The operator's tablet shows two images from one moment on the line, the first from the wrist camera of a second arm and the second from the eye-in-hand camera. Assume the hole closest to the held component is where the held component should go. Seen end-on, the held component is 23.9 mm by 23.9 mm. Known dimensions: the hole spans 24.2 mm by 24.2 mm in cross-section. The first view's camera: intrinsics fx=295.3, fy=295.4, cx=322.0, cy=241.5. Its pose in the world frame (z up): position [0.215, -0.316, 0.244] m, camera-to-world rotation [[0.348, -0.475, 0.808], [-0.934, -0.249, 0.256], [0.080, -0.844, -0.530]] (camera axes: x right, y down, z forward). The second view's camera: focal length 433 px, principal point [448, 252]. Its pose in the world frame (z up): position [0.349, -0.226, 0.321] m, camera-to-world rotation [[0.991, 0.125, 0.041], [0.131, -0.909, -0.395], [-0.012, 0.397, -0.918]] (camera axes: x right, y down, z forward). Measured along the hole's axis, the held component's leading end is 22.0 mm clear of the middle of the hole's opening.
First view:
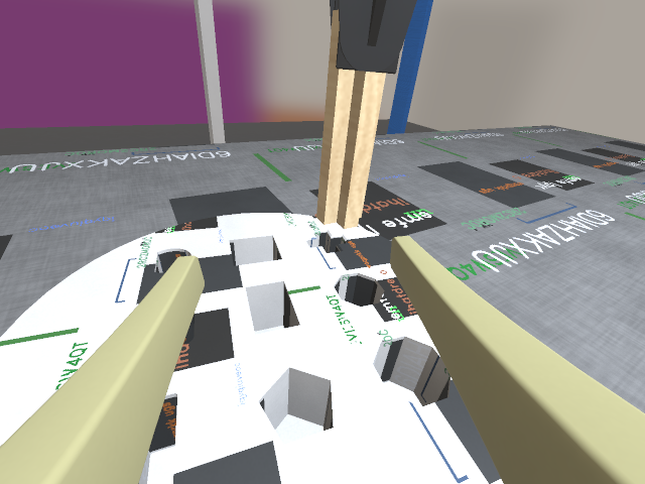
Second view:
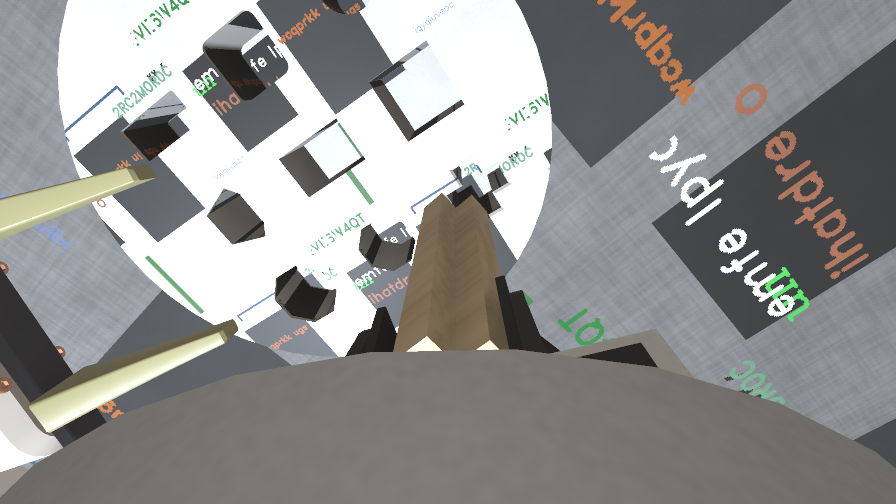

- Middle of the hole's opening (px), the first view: [326, 240]
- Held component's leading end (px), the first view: [339, 217]
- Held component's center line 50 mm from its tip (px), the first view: [351, 121]
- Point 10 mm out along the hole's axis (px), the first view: [328, 226]
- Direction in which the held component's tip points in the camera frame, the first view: [-0.08, 0.84, 0.53]
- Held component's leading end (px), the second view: [454, 223]
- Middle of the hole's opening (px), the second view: [477, 189]
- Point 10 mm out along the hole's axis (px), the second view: [478, 196]
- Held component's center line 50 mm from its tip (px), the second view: [454, 287]
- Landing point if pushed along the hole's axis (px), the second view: [454, 205]
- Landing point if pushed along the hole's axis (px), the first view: [335, 250]
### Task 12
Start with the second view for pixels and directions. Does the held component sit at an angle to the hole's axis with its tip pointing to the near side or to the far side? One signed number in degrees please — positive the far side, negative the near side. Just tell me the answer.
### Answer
0
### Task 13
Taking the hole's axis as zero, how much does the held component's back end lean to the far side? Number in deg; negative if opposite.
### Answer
0
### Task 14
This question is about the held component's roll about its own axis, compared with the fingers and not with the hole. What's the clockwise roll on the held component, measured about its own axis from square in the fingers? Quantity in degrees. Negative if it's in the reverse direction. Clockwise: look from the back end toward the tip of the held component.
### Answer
-25
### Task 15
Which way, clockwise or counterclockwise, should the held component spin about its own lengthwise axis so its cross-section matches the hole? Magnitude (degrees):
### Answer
Clockwise, 9°
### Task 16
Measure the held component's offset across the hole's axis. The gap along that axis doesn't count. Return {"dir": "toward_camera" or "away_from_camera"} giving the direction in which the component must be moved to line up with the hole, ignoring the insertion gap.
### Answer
{"dir": "toward_camera"}
